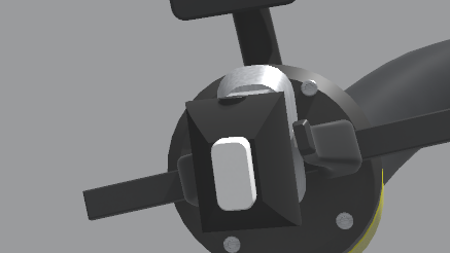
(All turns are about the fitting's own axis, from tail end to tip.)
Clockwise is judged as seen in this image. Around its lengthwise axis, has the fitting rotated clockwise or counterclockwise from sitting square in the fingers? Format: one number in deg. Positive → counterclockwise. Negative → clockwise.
-7
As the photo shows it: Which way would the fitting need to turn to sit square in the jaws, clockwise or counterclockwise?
counterclockwise
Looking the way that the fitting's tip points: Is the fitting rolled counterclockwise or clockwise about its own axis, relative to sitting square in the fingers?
counterclockwise
